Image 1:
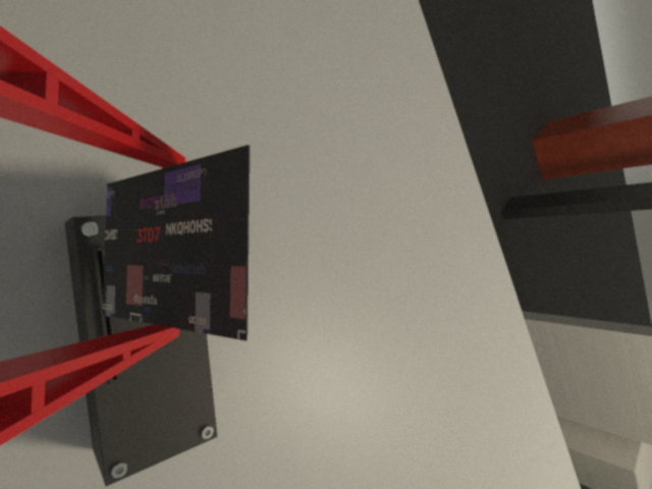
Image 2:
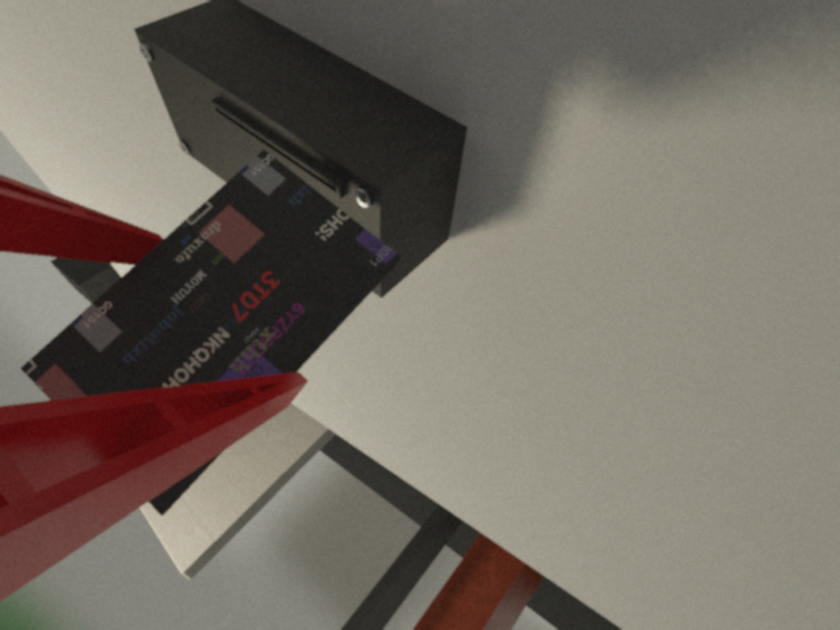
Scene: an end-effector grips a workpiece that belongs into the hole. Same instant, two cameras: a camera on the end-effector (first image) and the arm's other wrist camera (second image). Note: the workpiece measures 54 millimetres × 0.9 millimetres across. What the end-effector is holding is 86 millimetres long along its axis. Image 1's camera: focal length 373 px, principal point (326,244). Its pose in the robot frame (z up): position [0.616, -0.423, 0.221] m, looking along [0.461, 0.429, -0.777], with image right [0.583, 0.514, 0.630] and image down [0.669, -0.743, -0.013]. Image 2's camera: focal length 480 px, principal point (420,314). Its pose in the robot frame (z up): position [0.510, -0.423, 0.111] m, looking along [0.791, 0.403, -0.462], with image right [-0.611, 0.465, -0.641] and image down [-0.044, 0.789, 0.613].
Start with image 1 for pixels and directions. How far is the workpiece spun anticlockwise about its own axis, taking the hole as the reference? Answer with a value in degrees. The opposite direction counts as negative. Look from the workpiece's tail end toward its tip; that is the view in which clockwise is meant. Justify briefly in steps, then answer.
Across its tip, its midline runs from (103,311) to (107,187)
Matched to the hole, that would run from (112,310) to (98,186)
So it's rolled about 8° clockwise
So: -8

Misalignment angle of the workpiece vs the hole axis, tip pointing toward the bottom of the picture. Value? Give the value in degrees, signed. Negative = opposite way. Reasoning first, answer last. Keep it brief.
Tip at (105,248)
50 mm back along its center line: (174,245)
If it were straight, that would be at (133,248)
The difference has a component of 3.1 px toward the top of the picture
At about 3.13 px/mm, that's 3.1 / 3.13 = 1.0 mm
Its tail end leans asin(1.0 / 50) = 1° that way, so its tip points toward the bottom of the picture
So: 1

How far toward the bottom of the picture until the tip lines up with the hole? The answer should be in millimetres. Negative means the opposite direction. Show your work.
Tip at (105,248), hole at (107,315)
Gap along the axis ≈ 2.9 mm
Pushed straight in, it lands at (104,248)
Its miss has a component of 67.1 px toward the top of the picture
Scale that way ≈ 2.4 px/mm
Offset = 67.1 / 2.4 = 28.0 mm
So: 28.0
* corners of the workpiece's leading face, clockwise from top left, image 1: (106,187), (109,187), (104,311), (102,311)
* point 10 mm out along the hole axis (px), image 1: (111,319)
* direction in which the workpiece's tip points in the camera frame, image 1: [-0.80, 0.03, 0.59]
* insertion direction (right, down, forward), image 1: [-0.63, 0.01, 0.78]
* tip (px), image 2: (330,201)
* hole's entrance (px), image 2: (272,147)
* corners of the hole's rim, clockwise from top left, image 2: (215,107), (334,187), (335,192), (217,112)
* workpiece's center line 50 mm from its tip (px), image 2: (199,330)
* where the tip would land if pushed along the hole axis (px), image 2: (338,196)
